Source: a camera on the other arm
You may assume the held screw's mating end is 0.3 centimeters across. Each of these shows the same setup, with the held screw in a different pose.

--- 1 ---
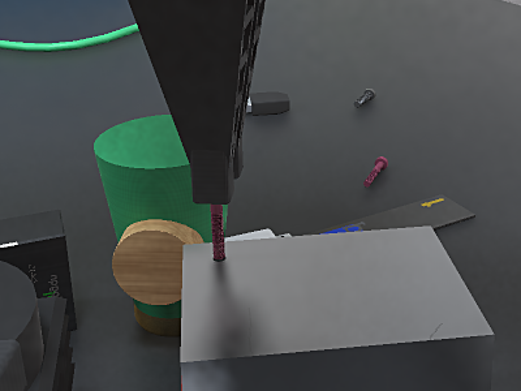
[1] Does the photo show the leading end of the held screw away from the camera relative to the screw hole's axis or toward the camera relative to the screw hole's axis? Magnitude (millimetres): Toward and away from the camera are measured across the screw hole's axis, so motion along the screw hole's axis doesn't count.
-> 0.0 mm
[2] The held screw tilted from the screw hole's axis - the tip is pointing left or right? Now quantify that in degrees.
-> 0°
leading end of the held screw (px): [219, 256]
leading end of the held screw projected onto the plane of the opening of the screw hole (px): [219, 258]

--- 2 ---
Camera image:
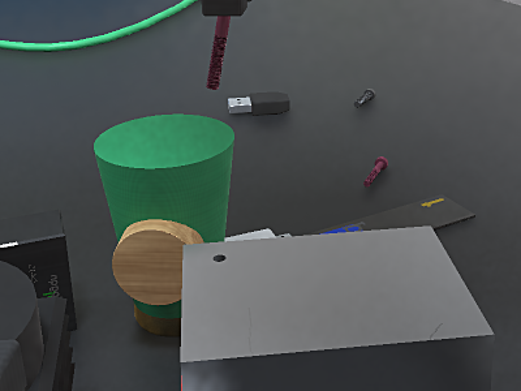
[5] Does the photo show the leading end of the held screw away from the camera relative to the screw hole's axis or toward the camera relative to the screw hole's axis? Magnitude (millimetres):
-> 2.0 mm toward
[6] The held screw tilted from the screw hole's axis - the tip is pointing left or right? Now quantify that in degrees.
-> 12° left
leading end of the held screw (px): [212, 87]
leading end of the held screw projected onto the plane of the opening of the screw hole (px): [222, 262]

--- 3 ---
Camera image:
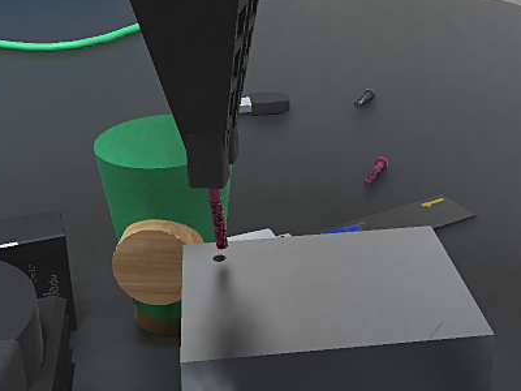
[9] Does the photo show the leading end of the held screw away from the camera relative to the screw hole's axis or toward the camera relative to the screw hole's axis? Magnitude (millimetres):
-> 0.2 mm toward
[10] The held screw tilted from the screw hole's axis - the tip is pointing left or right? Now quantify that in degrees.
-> 5° right
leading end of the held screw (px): [222, 247]
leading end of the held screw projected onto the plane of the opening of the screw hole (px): [223, 258]

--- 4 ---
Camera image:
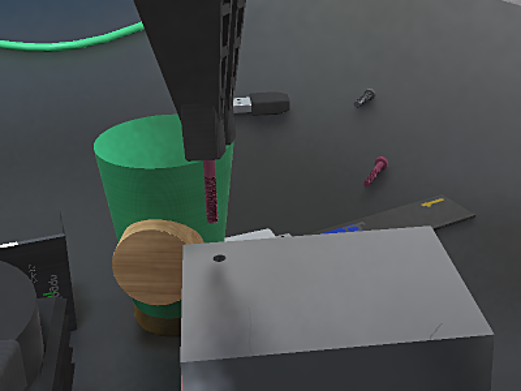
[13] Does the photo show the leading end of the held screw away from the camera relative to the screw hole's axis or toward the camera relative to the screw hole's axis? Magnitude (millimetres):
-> 6.7 mm away
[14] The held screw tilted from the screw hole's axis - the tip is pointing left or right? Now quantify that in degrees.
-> 0°
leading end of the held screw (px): [212, 220]
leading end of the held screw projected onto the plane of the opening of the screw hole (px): [214, 244]
